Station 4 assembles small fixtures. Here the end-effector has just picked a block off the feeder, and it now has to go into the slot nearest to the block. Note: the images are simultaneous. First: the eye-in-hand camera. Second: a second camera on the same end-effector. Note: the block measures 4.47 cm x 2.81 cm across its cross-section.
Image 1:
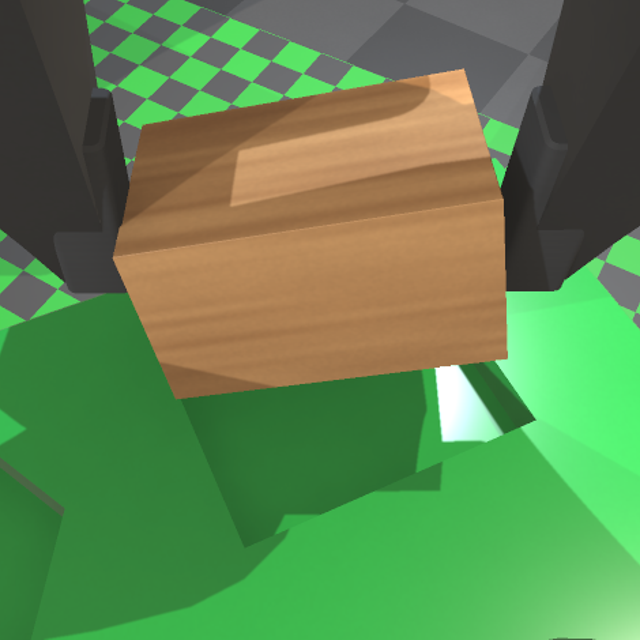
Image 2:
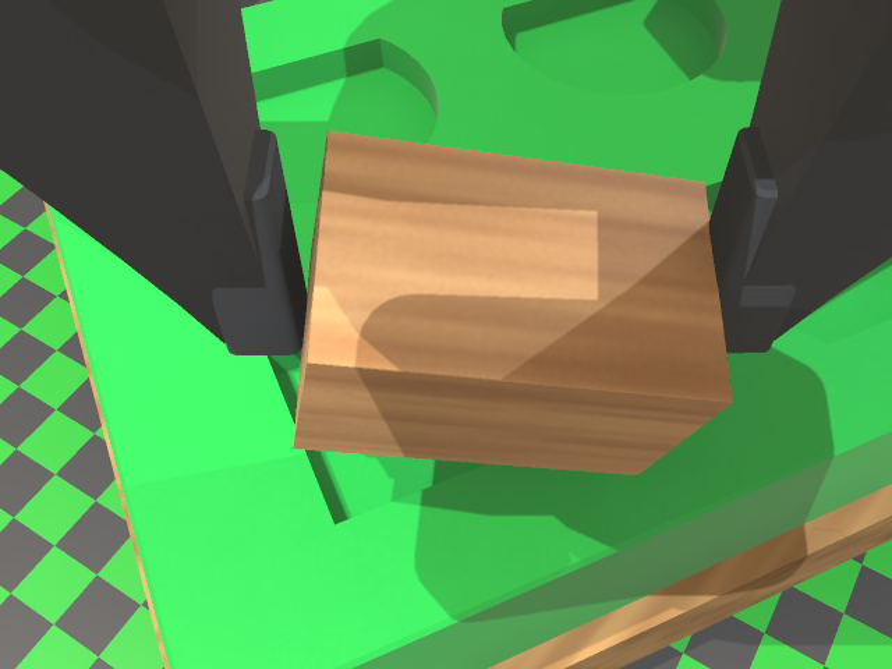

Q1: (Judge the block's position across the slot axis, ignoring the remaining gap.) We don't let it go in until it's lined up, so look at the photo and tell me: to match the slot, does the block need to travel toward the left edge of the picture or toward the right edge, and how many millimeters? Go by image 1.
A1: Toward the right edge, 4 mm

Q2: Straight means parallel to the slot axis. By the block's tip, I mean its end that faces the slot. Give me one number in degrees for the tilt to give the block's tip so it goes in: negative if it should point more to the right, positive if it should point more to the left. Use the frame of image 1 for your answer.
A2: +13°

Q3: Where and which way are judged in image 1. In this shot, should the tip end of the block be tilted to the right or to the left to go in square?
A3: It should be tilted to the left.

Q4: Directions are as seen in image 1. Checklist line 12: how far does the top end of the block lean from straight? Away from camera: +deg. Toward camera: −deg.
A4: 9°

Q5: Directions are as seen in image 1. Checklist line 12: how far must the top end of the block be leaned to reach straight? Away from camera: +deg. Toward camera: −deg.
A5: -9°

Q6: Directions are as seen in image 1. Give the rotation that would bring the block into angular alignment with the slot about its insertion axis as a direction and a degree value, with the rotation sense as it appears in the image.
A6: anticlockwise 24 deg

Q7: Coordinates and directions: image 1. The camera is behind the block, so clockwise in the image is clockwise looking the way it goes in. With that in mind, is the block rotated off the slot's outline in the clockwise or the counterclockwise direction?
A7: It's rotated off in the clockwise direction.

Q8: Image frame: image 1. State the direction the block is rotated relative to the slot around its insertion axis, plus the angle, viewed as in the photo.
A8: clockwise, 24°

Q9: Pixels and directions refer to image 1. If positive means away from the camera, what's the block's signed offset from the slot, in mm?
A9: +6 mm
